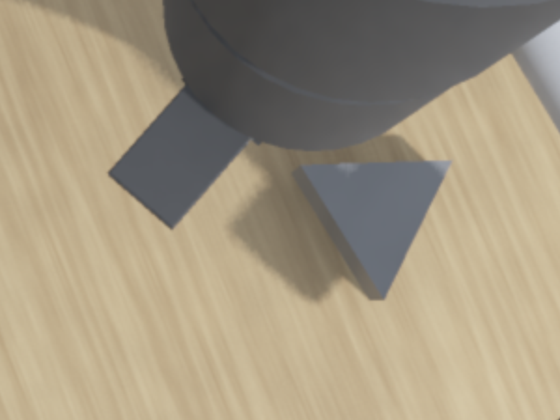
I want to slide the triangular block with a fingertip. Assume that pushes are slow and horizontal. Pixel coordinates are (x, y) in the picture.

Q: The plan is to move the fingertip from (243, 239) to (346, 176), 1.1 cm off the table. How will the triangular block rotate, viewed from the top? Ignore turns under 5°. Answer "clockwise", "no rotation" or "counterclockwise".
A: clockwise
